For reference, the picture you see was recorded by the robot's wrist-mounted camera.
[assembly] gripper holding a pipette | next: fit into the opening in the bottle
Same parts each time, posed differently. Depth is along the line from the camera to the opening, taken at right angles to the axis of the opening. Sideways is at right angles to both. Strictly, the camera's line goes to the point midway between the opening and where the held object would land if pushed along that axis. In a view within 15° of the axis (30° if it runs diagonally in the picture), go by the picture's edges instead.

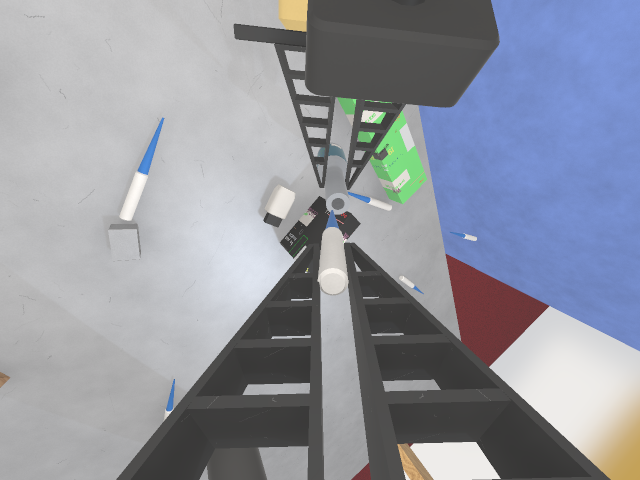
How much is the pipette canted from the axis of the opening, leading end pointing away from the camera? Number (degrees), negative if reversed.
16
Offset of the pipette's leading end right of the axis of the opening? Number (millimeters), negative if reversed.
-4

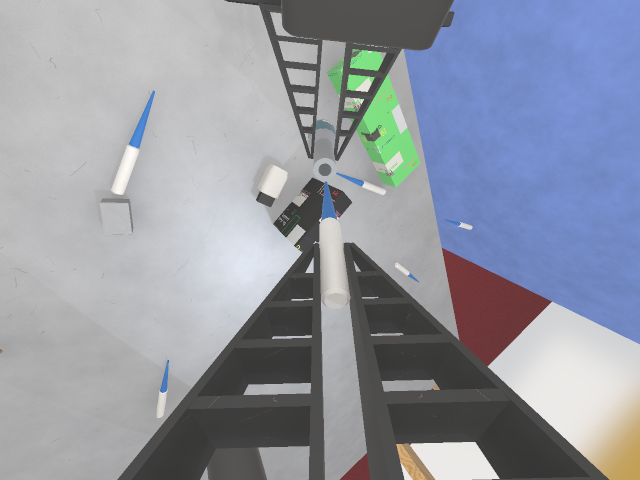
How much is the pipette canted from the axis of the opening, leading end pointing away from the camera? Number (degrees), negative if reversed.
0
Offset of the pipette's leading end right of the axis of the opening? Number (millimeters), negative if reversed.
0

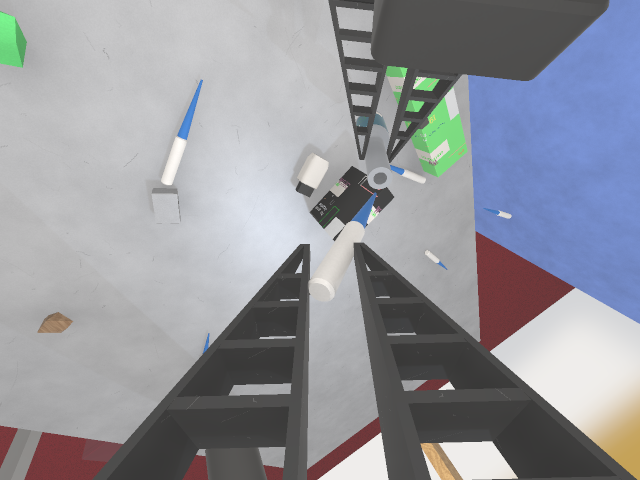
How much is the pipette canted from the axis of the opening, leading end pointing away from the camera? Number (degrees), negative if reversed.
16
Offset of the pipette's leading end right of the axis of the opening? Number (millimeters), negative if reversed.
-4

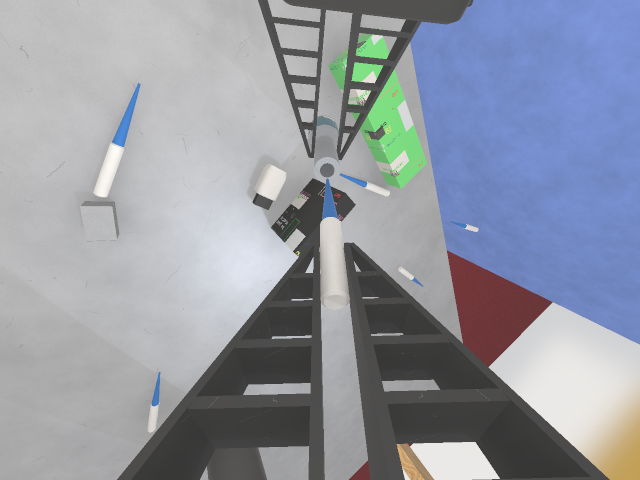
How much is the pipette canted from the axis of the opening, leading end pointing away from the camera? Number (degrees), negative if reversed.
-1

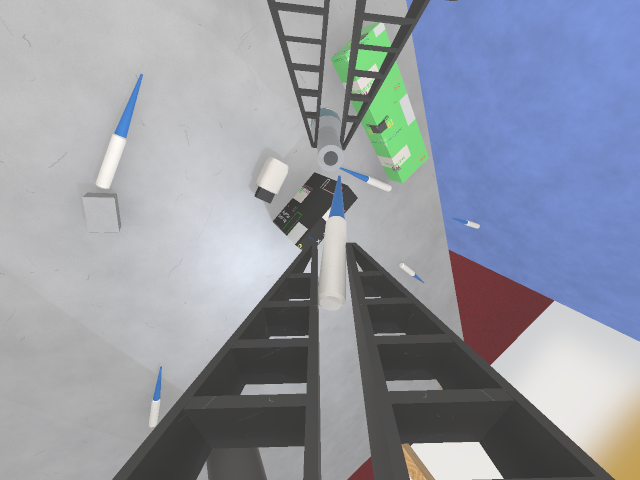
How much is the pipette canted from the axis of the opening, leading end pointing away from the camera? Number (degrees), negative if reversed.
-2
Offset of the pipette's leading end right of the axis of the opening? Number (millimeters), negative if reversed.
3

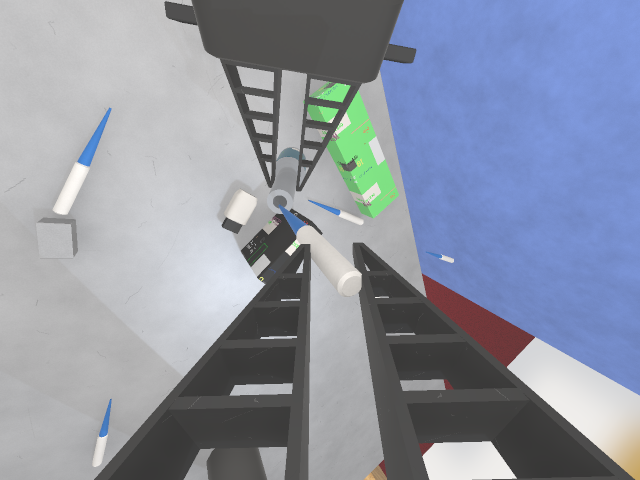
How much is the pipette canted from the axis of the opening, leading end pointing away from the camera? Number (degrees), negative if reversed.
13

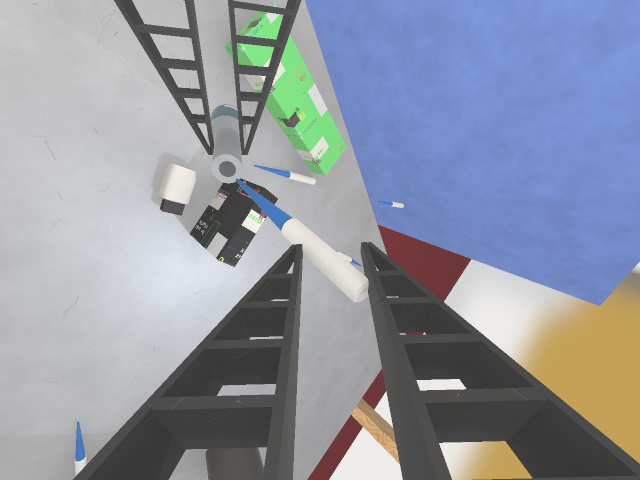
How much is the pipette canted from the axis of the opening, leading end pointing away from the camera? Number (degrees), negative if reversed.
0
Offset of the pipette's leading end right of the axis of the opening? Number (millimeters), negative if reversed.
4

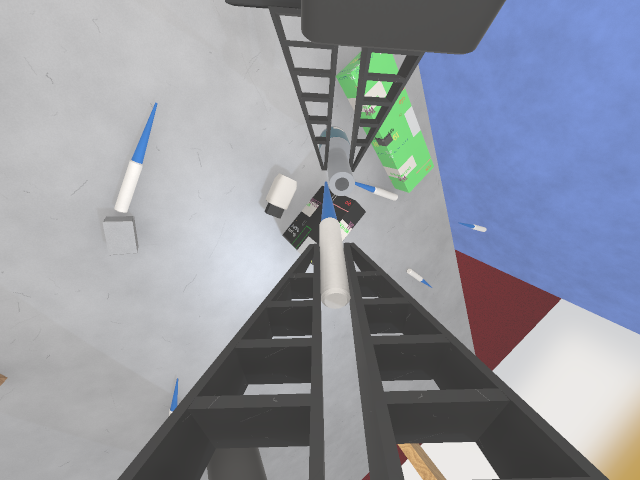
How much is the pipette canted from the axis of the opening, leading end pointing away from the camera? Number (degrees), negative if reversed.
0
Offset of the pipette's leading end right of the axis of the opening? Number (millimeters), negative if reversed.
-9
